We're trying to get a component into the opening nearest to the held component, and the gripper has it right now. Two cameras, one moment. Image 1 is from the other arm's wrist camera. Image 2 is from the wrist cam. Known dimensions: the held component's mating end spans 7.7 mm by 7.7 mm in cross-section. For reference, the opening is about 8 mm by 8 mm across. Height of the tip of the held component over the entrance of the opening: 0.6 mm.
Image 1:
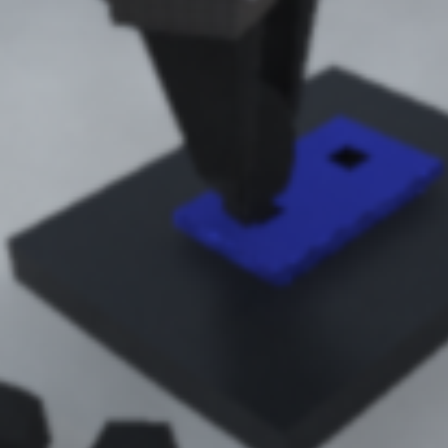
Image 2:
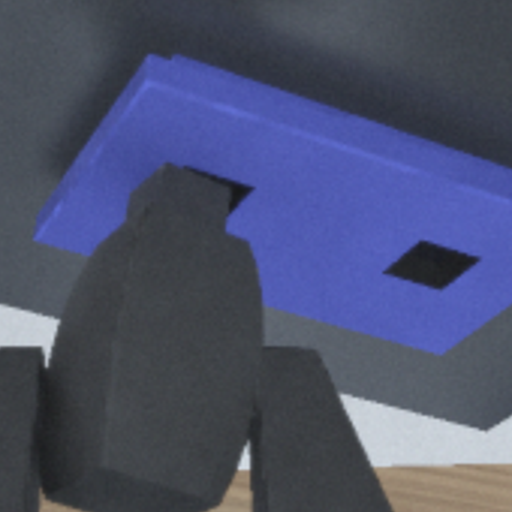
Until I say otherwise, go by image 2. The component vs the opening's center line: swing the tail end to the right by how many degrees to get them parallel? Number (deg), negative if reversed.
4.7

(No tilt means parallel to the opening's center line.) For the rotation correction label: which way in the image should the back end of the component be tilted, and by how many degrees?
Right, 4.7°

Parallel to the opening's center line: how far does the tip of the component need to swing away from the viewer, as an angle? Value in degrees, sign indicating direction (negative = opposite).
3.2

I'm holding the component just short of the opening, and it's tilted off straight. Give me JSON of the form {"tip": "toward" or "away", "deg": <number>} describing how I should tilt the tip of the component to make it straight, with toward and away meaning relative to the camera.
{"tip": "away", "deg": 3.2}

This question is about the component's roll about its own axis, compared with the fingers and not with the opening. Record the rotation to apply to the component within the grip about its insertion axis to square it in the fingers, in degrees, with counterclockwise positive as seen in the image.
+27.5°

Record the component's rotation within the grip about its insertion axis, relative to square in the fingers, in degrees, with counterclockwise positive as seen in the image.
-27.5°

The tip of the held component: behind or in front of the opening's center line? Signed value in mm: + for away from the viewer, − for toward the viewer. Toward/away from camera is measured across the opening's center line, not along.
-2

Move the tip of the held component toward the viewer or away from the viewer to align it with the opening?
Away

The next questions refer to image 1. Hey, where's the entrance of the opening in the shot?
[260, 211]

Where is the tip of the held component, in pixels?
[247, 213]

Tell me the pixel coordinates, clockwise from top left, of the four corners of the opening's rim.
[234, 212], [260, 196], [287, 210], [260, 226]

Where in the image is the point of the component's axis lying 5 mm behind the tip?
[246, 195]

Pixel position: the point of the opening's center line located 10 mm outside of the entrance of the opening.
[258, 171]

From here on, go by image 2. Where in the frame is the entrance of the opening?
[203, 196]

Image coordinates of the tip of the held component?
[180, 189]

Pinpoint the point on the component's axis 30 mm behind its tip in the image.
[131, 492]

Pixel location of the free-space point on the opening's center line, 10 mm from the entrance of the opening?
[199, 281]

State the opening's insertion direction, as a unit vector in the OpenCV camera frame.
[0.04, -0.71, 0.71]

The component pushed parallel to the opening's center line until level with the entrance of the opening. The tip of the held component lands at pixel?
[180, 183]

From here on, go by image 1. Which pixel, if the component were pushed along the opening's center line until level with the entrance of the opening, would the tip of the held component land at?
[247, 215]

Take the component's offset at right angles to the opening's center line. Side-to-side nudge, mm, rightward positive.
3 mm
